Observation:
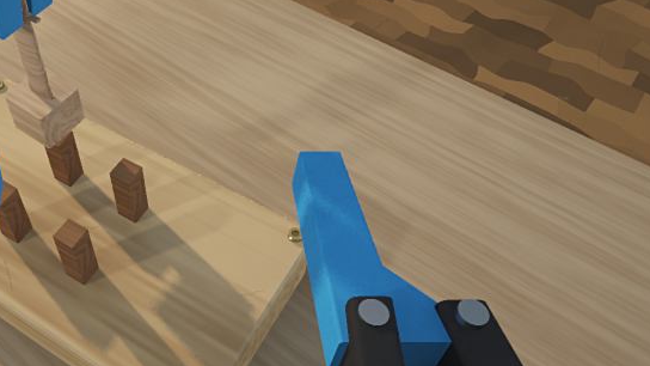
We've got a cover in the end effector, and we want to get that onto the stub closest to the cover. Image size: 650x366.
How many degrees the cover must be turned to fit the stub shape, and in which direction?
5° counterclockwise

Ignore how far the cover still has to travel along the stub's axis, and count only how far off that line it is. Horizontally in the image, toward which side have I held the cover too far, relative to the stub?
The left.
